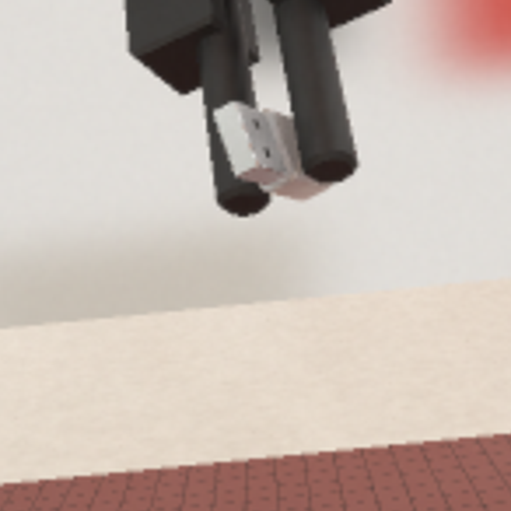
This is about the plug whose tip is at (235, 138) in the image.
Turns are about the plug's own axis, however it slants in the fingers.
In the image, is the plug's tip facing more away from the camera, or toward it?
toward
